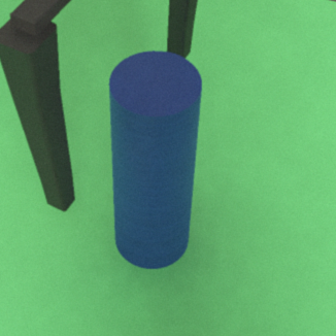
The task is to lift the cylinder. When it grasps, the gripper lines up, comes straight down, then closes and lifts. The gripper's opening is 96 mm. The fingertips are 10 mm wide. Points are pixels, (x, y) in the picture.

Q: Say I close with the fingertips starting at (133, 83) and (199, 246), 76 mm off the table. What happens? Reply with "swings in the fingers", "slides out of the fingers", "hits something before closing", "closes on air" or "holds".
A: holds
